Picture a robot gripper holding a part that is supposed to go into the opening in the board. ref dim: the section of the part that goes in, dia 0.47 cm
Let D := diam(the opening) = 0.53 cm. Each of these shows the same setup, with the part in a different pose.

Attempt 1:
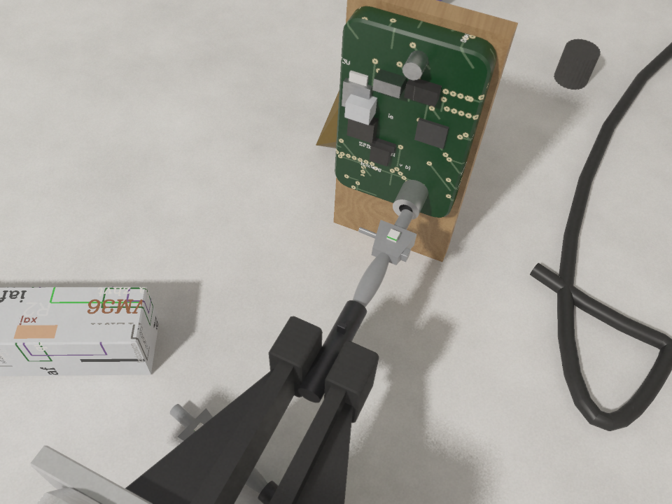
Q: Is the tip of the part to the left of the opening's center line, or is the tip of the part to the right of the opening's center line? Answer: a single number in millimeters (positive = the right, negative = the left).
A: 1.2
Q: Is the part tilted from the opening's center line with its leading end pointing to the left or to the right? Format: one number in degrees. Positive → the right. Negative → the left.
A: 2
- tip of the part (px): [407, 213]

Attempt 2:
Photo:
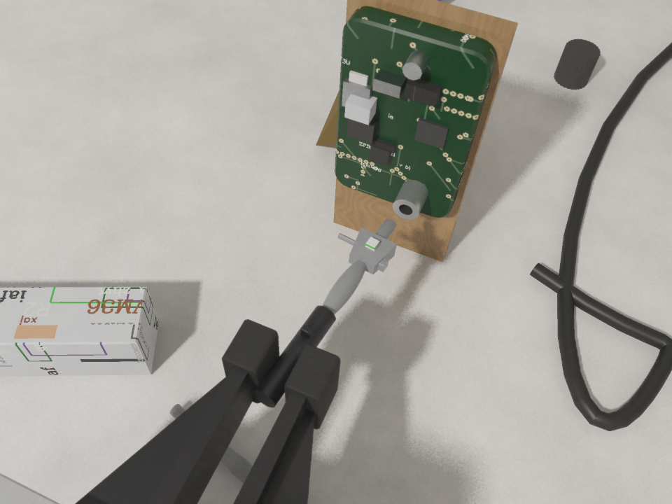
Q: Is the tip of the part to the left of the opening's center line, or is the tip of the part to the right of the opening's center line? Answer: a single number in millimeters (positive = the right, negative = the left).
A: -2.6
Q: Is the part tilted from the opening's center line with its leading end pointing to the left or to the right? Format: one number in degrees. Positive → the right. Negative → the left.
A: 7
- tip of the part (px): [390, 223]

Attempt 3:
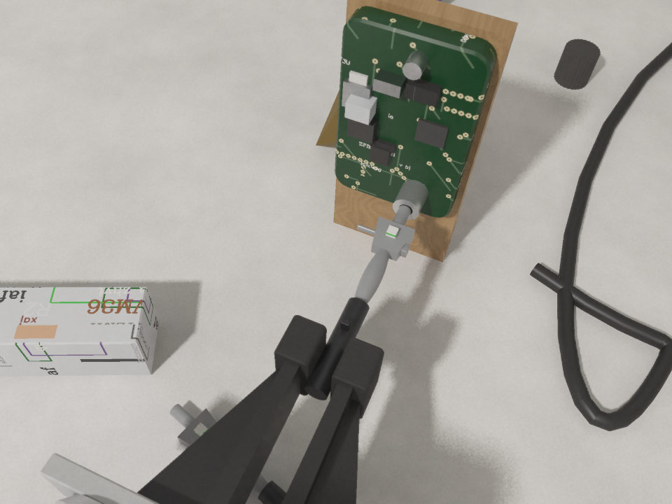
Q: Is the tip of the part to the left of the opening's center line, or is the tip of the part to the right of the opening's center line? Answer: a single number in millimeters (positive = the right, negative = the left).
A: -0.2
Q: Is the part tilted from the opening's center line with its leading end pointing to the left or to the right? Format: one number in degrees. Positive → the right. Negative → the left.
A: 0
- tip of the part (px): [405, 209]

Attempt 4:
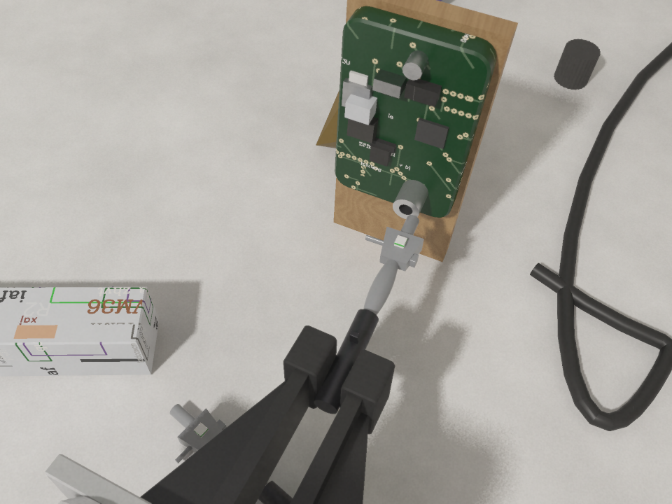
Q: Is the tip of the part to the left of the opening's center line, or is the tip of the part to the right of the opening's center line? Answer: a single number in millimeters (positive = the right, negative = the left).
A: 3.9
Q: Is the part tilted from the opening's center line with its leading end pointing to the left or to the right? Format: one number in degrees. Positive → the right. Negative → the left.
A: 0
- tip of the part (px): [413, 219]

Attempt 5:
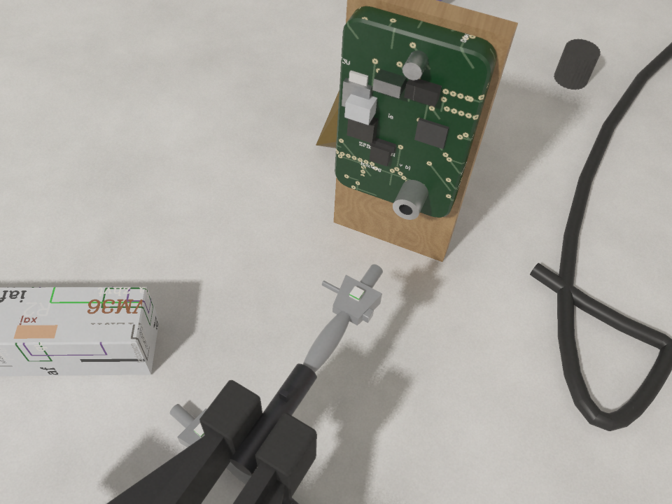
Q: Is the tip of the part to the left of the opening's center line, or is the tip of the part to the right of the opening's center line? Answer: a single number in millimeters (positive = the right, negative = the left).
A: 0.0
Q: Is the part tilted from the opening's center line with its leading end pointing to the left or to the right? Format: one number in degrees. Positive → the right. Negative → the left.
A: 7
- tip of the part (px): [377, 268]
